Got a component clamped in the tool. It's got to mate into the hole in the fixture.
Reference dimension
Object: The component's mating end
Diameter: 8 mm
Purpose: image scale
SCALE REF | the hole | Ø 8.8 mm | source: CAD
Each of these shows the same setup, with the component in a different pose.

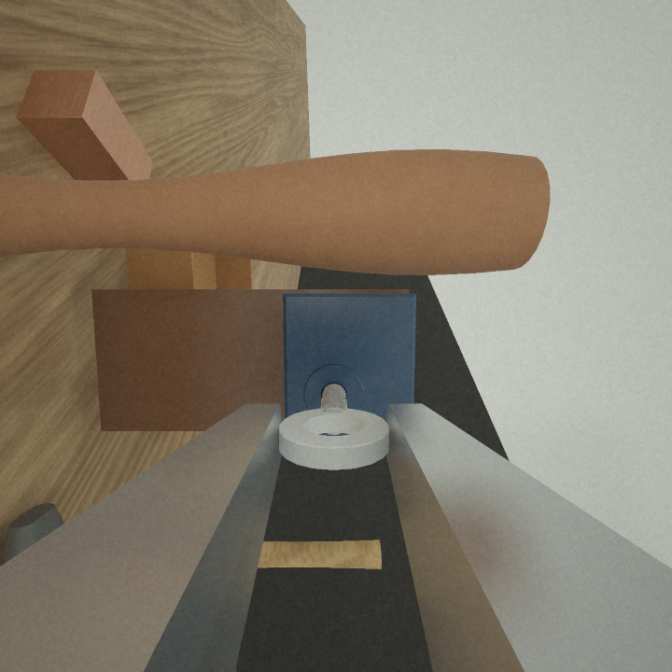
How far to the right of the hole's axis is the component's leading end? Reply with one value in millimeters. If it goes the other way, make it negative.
0
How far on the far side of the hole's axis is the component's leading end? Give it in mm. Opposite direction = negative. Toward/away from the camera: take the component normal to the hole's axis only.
0
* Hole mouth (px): (333, 394)
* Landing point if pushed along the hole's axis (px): (334, 394)
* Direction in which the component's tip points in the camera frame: [0.00, -0.10, 0.99]
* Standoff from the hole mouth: 0 mm

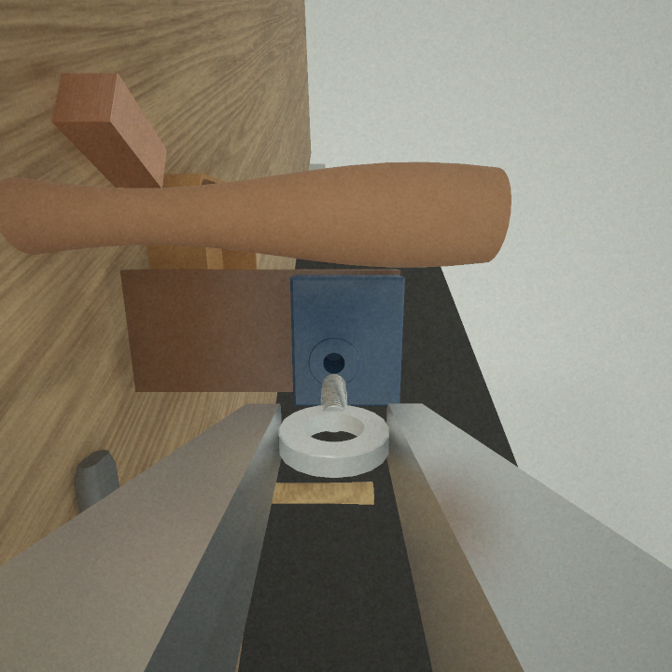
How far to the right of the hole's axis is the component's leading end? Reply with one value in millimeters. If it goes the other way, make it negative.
0
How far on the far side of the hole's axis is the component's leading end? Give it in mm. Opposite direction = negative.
0
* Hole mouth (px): (334, 363)
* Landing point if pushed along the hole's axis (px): (334, 363)
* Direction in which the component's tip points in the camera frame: [0.00, -0.22, 0.98]
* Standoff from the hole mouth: 24 mm

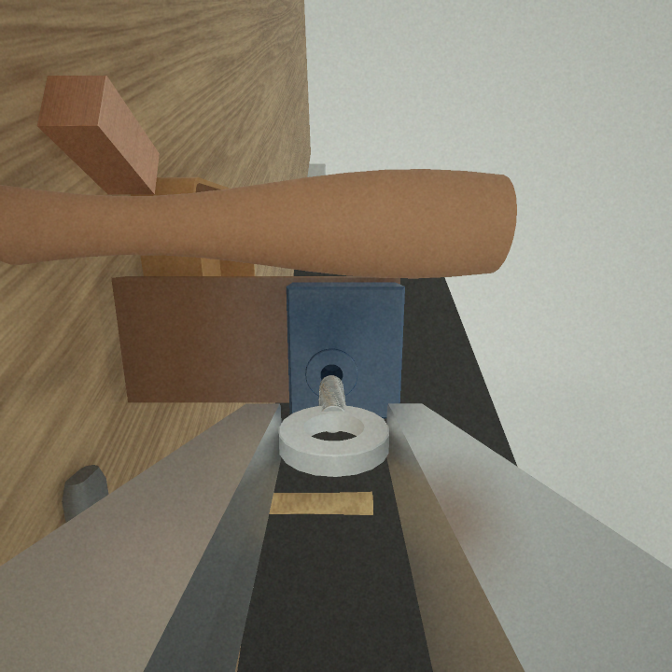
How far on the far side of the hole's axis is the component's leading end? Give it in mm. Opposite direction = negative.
-3
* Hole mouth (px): (331, 375)
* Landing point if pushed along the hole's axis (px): (331, 368)
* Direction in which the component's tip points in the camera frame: [-0.03, -0.20, 0.98]
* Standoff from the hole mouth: 19 mm

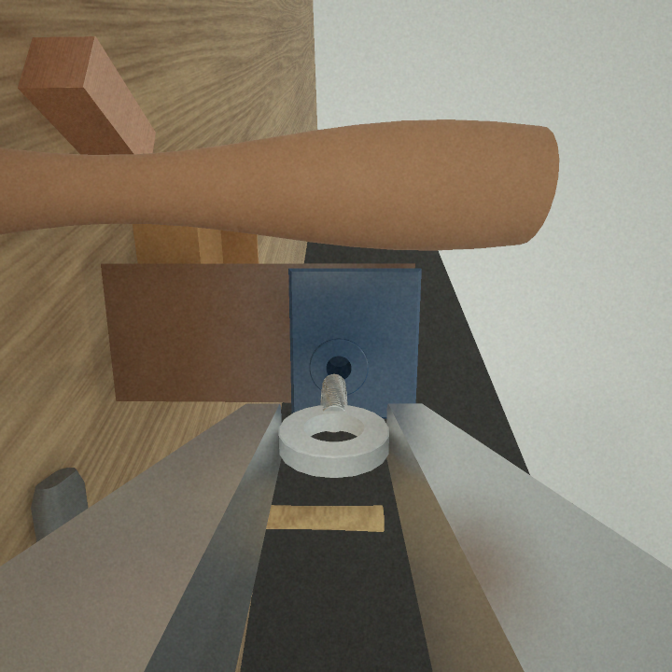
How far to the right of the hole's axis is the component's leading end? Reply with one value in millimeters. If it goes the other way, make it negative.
-1
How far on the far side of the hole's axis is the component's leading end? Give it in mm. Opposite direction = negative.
4
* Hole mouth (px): (338, 368)
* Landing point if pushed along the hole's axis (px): (334, 380)
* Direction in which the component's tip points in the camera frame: [0.00, -0.22, 0.98]
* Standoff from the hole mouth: 5 mm
